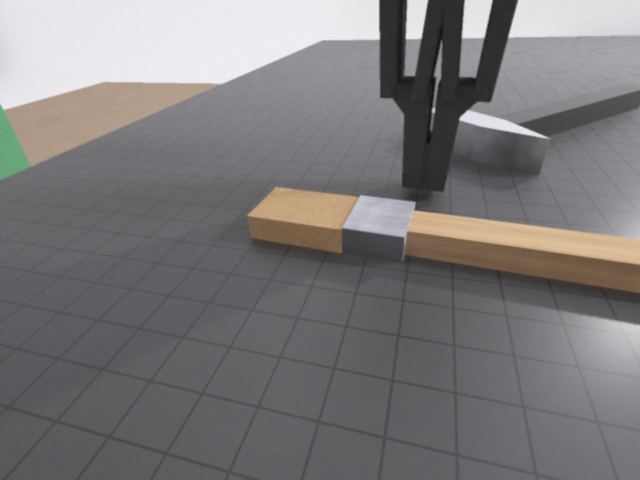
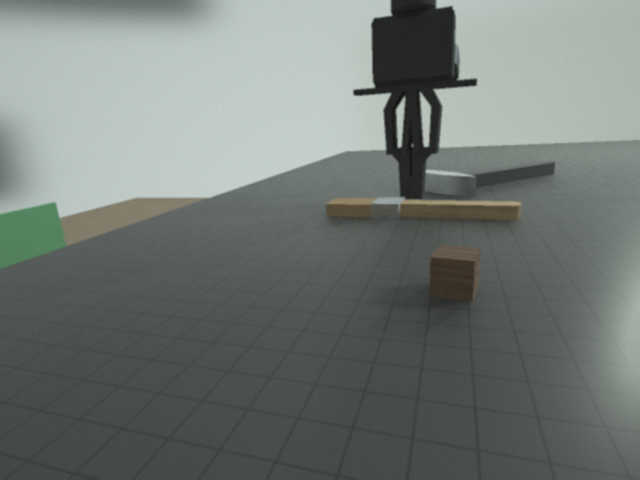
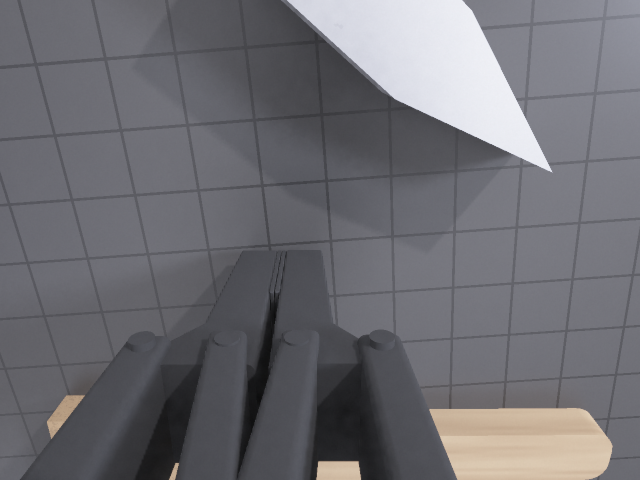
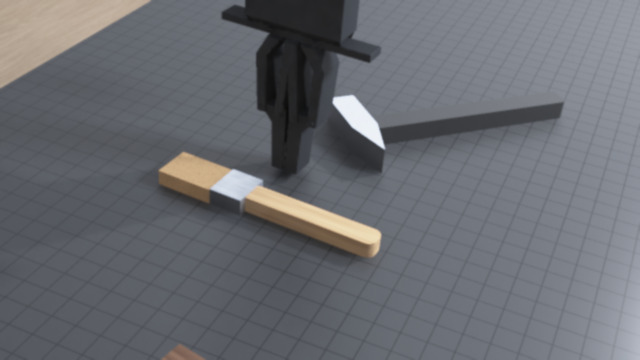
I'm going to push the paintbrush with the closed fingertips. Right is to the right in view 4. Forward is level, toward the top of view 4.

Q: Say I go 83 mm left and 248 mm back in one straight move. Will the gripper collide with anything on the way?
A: Yes
